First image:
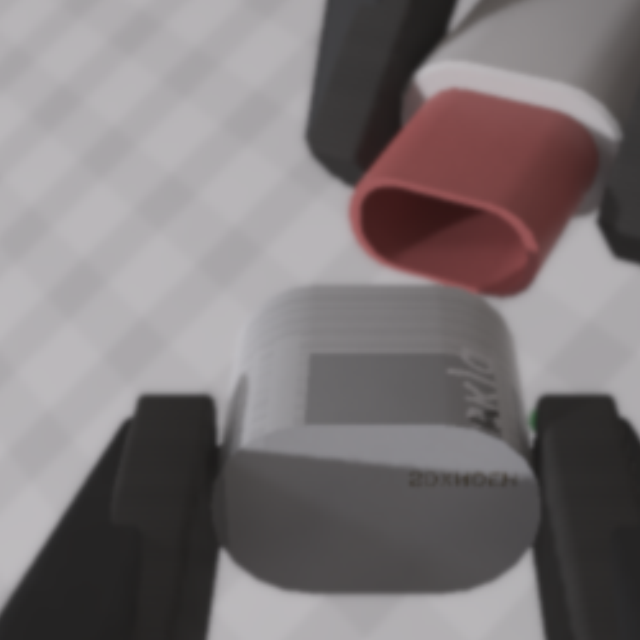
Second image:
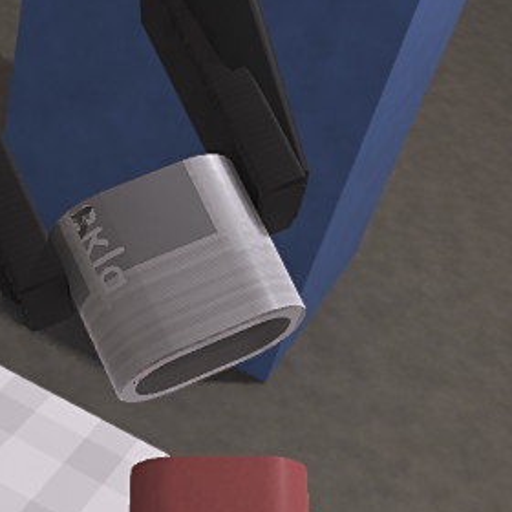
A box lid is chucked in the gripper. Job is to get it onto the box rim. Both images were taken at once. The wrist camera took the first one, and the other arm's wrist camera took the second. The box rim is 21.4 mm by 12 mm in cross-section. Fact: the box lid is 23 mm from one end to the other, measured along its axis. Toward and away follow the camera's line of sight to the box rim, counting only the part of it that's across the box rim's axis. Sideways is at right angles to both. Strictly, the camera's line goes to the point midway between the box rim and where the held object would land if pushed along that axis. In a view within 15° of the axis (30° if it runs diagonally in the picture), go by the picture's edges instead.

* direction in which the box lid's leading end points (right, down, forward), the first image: [0.01, -0.49, 0.87]
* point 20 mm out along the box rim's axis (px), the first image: [357, 357]
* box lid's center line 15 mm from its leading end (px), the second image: [166, 258]
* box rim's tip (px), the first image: [441, 238]
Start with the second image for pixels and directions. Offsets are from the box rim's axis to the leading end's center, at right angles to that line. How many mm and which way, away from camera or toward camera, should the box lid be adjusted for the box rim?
3 mm toward the camera.
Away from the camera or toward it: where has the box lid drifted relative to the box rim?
Away from it
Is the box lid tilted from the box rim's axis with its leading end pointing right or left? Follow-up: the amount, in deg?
25° right
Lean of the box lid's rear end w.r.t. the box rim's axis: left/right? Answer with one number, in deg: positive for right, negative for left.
-25
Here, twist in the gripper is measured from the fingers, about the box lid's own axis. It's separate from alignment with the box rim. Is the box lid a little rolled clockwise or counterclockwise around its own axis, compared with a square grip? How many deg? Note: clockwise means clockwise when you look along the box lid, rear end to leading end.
0°
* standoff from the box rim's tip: 1.7 cm
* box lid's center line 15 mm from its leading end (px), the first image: [375, 455]
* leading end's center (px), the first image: [375, 361]
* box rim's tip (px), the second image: [218, 473]
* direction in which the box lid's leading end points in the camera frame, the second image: [0.42, 0.89, -0.18]
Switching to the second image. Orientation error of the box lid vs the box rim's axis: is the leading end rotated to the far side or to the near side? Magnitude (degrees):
11° to the far side
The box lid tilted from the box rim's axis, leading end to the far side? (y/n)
yes
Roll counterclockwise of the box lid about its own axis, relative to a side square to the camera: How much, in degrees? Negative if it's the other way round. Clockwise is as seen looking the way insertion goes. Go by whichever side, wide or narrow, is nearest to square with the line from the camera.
11
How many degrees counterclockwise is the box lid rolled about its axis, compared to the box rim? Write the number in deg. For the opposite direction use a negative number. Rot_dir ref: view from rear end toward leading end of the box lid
2
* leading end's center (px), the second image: [213, 356]
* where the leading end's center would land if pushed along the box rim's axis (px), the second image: [214, 481]
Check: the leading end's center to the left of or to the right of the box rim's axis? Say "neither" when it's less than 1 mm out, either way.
neither
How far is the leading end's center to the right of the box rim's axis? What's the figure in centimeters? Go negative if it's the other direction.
-0.1
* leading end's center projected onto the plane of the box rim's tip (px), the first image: [445, 260]
